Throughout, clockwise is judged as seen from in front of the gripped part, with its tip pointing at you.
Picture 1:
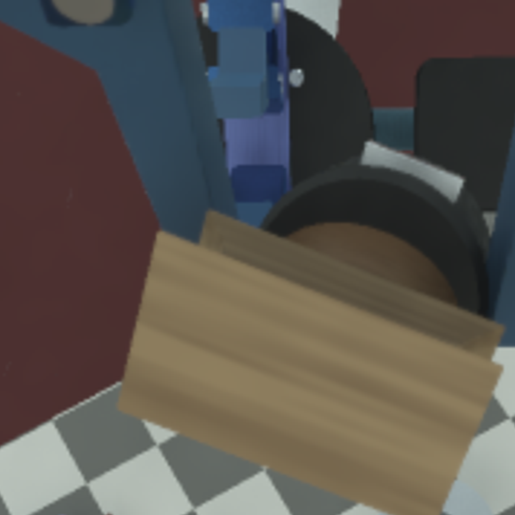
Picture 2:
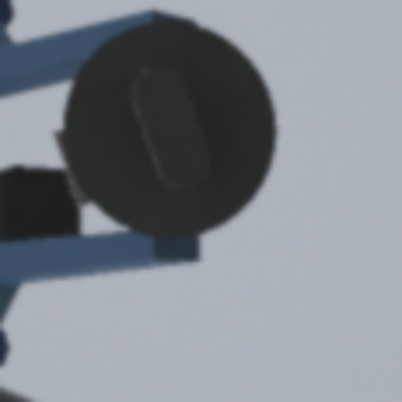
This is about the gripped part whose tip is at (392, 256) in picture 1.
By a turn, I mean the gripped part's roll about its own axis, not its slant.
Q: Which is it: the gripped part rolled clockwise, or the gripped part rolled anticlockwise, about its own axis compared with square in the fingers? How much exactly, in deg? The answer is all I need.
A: 20° anticlockwise
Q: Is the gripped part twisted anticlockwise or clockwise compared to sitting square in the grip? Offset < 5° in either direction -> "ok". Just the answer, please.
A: Anticlockwise
